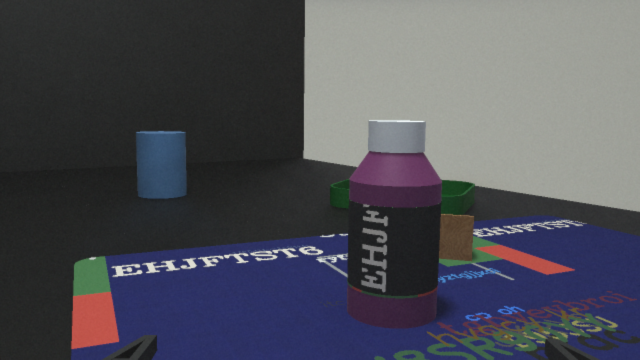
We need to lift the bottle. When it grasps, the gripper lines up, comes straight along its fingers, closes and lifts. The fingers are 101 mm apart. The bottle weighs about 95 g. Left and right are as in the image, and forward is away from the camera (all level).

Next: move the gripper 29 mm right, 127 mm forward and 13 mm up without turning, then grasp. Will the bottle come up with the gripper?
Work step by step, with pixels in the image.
Open fingertips: (294, 205) and (498, 207)
Their height above the table: 56 mm
Way in: clear.
The fingers overlap it by 17 mm from their tips.
Width at the pads: 43 mm
Once gripped, the pads press on it about 15° from head-on.
Weight: about 95 g
Center of mass: (393, 230)
The pads can hold that.
Answer: Yes.

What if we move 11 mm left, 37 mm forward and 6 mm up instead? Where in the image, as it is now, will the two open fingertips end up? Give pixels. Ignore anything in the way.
(156, 275) and (463, 278)

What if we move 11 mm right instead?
(199, 343) and (587, 346)

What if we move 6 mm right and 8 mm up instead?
(180, 314) and (571, 318)
